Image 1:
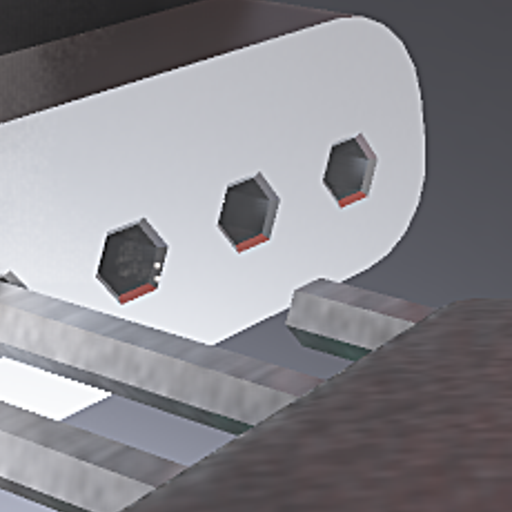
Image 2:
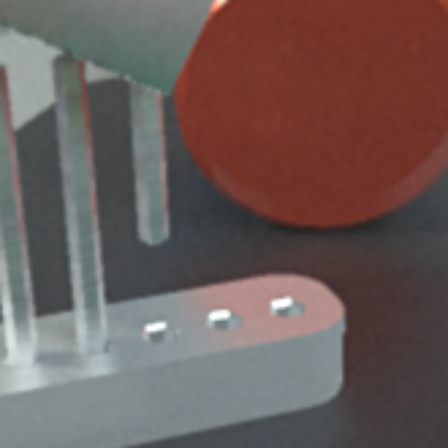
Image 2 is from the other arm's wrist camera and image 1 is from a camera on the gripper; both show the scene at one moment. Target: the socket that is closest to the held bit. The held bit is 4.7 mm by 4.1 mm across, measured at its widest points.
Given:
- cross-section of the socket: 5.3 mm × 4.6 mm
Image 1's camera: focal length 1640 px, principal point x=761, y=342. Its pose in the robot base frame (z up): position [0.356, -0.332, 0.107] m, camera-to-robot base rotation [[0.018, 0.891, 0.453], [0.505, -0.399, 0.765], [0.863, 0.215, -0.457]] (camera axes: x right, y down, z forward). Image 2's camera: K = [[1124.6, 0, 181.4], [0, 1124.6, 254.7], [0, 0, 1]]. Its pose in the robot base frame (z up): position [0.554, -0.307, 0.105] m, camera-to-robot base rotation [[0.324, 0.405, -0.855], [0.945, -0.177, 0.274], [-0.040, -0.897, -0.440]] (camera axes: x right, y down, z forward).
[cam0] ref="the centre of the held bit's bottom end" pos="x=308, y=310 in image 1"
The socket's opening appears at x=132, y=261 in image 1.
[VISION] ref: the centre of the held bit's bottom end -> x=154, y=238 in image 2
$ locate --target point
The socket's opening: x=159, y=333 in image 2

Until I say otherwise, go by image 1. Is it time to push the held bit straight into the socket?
Yes. It's lined up and straight, so slide it straight in.
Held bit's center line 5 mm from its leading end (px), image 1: x=365, y=327
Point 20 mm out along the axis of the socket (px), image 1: x=343, y=320
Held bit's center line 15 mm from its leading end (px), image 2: x=148, y=146
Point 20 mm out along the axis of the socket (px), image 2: x=153, y=219
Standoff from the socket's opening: 16.9 mm
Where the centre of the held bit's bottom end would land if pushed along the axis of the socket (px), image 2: x=159, y=333
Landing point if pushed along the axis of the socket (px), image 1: x=132, y=261
